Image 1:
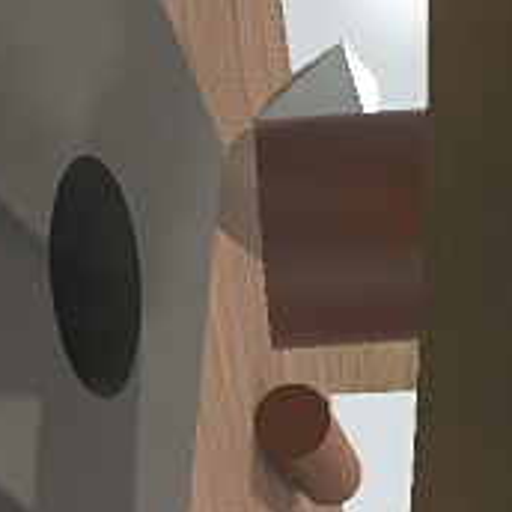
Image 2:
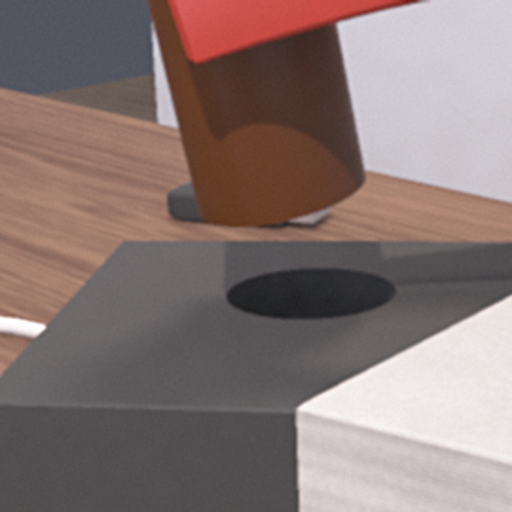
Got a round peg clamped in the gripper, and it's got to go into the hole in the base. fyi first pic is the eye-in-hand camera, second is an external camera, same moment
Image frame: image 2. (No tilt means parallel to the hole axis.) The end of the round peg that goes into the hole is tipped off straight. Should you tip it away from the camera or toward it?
toward
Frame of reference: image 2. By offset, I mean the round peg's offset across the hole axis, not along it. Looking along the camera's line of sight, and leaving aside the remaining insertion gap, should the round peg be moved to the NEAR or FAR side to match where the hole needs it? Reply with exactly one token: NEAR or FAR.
FAR
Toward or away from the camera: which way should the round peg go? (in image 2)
Away from the camera
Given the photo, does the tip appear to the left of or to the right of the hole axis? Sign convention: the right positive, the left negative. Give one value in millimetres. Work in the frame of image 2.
-5
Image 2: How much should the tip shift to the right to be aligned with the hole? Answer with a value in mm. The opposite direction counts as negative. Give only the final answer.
5
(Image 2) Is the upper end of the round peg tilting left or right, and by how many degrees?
Left, 10 degrees
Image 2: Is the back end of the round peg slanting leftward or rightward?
It slants leftward.
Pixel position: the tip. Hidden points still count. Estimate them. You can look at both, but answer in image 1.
(264, 234)
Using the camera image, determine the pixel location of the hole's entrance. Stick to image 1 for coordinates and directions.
(100, 276)
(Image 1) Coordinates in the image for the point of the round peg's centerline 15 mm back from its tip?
(384, 226)
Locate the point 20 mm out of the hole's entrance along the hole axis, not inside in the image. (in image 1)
(257, 262)
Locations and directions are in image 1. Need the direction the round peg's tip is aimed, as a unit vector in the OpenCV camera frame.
[-1.00, 0.06, 0.07]
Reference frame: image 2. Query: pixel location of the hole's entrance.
(310, 292)
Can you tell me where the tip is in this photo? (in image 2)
(281, 193)
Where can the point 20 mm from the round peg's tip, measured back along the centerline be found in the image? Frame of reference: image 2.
(257, 80)
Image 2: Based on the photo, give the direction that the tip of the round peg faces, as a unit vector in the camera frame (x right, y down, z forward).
[0.24, 0.87, 0.44]
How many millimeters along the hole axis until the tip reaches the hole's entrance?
20 mm
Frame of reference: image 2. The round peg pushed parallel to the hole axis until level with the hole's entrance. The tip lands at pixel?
(285, 303)
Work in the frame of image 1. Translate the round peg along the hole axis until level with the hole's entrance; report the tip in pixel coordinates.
(116, 248)
